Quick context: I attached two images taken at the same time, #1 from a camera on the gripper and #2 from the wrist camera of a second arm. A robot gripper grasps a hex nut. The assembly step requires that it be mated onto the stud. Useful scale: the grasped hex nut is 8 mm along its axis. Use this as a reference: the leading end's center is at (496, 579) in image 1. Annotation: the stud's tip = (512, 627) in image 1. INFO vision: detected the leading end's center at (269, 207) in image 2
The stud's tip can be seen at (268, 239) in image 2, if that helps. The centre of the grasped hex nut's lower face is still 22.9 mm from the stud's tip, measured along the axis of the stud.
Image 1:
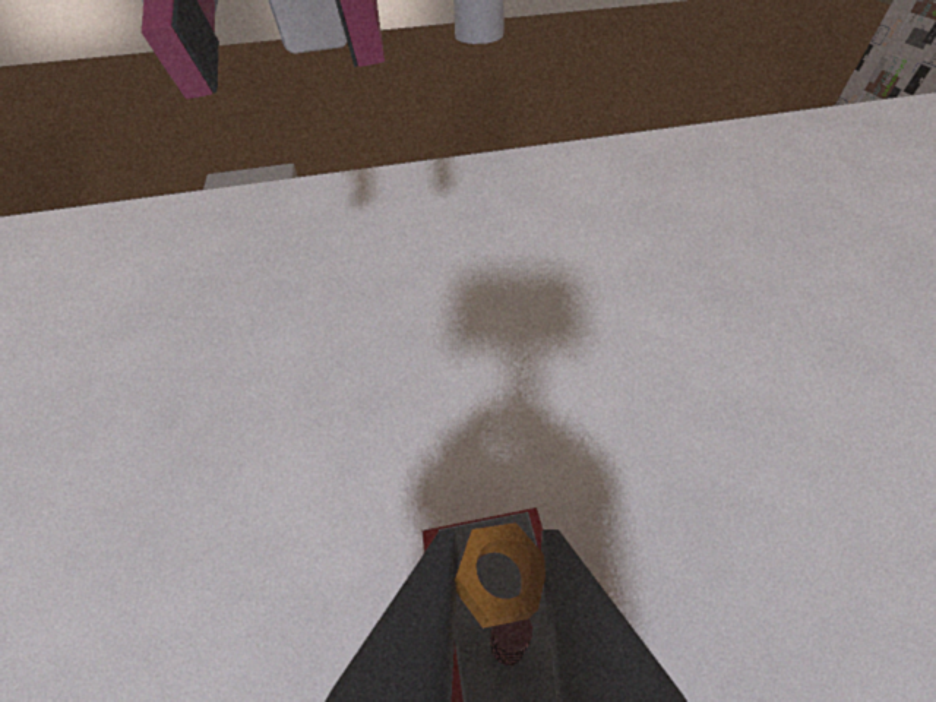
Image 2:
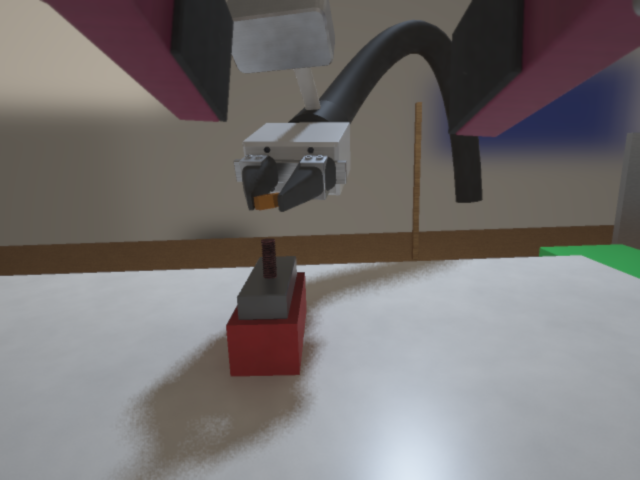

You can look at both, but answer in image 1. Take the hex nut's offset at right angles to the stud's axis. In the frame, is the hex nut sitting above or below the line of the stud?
Above
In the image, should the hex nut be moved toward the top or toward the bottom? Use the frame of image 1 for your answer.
Bottom
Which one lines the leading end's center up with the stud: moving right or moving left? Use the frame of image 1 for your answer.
right
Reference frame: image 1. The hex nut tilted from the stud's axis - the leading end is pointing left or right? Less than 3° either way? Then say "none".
left
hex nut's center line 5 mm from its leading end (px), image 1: (500, 572)
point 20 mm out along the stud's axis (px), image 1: (516, 609)
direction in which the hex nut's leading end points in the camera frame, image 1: [-0.12, 0.64, 0.76]
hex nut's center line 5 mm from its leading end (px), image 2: (267, 200)
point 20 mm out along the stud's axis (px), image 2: (266, 210)
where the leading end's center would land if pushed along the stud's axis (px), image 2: (271, 241)
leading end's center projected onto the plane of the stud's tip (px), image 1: (494, 604)
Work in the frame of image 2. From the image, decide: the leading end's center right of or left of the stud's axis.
right
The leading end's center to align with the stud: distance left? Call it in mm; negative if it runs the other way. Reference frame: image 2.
+2.2
